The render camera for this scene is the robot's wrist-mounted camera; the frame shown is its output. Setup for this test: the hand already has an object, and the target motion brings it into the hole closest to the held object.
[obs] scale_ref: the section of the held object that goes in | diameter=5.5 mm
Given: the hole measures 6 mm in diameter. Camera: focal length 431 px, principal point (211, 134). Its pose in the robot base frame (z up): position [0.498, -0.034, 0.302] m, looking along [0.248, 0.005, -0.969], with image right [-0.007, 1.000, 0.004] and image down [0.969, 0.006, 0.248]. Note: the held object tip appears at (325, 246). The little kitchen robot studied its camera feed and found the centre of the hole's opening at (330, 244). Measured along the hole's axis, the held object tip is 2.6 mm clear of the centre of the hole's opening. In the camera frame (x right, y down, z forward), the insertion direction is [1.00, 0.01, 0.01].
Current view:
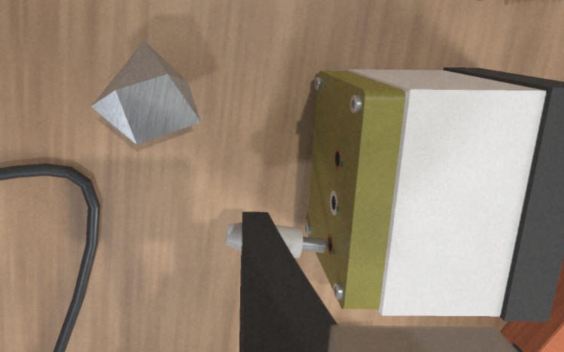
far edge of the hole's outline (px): (328, 244)
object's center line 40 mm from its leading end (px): (226, 234)
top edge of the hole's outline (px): (329, 236)
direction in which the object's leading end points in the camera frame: [0.99, 0.13, 0.05]
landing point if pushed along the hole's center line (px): (331, 246)

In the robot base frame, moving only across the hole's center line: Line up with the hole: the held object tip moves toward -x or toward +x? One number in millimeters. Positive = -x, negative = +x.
-0.5

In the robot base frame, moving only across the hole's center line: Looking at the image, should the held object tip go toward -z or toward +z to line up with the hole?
-z

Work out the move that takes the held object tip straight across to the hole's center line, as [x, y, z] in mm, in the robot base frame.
[0.5, 0.0, -2.2]

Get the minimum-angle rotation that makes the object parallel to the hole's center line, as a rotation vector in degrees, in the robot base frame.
[1, 0, 7]

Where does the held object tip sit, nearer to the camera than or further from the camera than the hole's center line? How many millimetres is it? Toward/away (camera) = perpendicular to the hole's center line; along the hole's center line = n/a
nearer, 2.2 mm

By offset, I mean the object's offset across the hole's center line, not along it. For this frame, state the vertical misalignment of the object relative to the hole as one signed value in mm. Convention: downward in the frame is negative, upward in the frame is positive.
-0.7 mm

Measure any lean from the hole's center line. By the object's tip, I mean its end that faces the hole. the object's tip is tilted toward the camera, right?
no

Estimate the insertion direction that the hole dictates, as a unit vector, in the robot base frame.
[0.00, 1.00, 0.00]
